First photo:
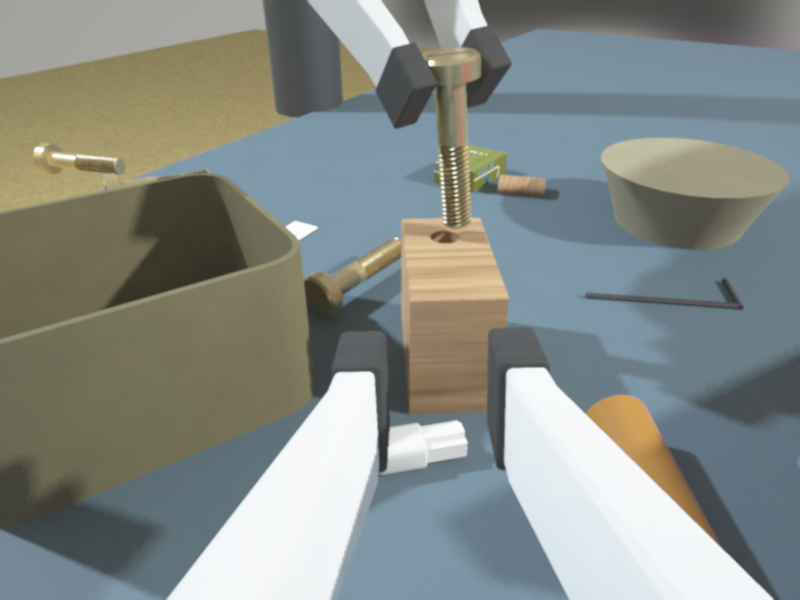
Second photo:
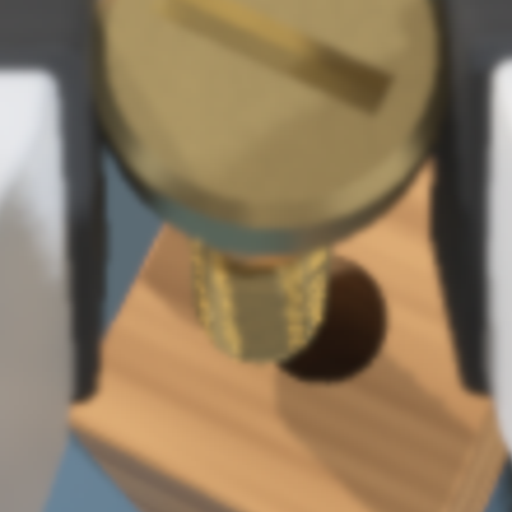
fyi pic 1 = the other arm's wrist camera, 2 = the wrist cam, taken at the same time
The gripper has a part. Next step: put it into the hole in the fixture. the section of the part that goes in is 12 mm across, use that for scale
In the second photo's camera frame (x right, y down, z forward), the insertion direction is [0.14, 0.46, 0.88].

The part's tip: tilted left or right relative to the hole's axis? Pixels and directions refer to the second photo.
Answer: Left
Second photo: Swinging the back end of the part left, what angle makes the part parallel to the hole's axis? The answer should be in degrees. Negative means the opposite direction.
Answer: 5.5
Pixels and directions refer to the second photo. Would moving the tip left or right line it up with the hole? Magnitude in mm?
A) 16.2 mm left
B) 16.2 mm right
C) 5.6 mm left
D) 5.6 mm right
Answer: D
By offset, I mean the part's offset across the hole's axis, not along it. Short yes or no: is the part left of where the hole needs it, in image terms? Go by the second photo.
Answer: Yes
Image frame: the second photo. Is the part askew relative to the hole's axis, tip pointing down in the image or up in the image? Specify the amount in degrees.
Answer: Up, 1.1 degrees
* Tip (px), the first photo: (457, 223)
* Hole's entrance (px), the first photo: (444, 237)
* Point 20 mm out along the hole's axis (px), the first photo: (446, 192)
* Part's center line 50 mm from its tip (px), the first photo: (450, 103)
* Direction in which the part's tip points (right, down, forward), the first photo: [0.10, 0.83, 0.55]
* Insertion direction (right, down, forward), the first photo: [0.00, 0.85, 0.53]
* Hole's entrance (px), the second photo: (322, 318)
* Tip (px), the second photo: (257, 300)
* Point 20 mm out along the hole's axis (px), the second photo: (308, 259)
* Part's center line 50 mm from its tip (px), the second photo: (266, 130)
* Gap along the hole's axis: 5.2 mm
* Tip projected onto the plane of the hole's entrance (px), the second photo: (262, 314)
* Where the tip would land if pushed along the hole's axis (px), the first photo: (456, 234)
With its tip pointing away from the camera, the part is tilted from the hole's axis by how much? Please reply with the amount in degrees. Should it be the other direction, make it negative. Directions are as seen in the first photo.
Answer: 2.2
